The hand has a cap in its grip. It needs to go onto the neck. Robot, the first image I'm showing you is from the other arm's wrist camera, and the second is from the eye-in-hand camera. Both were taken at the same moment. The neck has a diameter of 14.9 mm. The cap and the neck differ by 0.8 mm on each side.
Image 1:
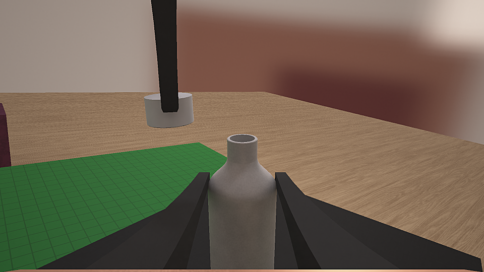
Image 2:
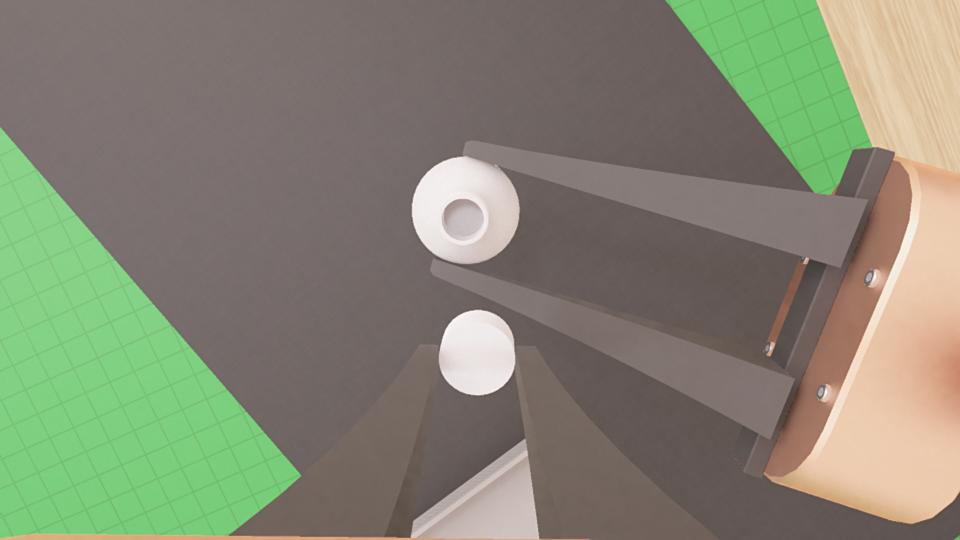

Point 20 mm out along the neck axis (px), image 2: (459,228)
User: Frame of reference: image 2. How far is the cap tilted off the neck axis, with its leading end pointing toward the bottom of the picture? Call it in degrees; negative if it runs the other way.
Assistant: -1.1
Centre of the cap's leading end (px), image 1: (170,122)
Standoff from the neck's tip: 12 mm
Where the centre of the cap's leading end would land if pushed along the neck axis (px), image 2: (478,332)
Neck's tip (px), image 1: (242,138)
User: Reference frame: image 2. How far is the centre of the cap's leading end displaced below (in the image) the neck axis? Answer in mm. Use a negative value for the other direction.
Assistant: 33
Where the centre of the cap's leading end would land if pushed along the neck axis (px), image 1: (172,147)
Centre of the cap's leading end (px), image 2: (478,344)
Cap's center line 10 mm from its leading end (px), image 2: (477,357)
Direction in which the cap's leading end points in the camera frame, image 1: [0.02, 0.96, 0.28]
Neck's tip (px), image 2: (462,219)
